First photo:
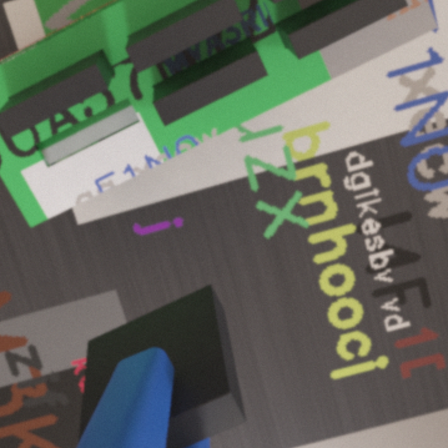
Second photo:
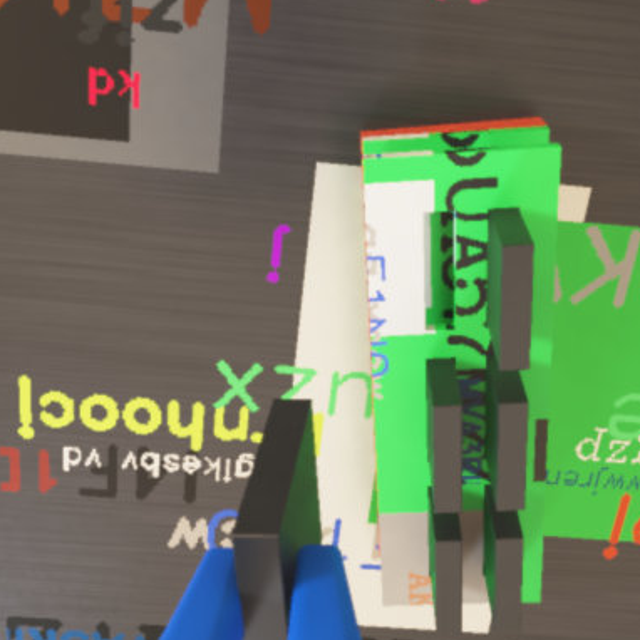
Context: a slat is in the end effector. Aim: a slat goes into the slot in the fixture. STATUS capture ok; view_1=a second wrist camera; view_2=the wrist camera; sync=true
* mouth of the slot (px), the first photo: (87, 133)
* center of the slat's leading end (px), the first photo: (155, 324)
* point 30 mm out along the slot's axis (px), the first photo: (77, 160)
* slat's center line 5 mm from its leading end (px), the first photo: (156, 336)
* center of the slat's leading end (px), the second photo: (299, 470)
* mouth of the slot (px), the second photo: (439, 272)
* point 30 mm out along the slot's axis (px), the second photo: (449, 324)
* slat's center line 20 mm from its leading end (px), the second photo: (283, 536)
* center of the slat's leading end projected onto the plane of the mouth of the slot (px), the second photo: (314, 306)
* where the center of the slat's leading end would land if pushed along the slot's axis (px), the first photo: (158, 214)
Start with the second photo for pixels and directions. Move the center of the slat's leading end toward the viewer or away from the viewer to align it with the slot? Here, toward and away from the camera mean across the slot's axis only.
toward
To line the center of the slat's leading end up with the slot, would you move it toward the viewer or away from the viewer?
toward
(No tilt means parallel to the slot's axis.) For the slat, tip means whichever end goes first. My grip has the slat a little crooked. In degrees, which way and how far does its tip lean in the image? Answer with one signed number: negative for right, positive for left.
-4°
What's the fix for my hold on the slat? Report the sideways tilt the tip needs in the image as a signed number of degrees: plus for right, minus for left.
-4°
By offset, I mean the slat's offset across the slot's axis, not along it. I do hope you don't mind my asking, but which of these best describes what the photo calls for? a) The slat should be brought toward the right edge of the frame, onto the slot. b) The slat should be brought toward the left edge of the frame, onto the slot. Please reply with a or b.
a
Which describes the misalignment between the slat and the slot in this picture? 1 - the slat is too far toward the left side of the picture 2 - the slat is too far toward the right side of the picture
1
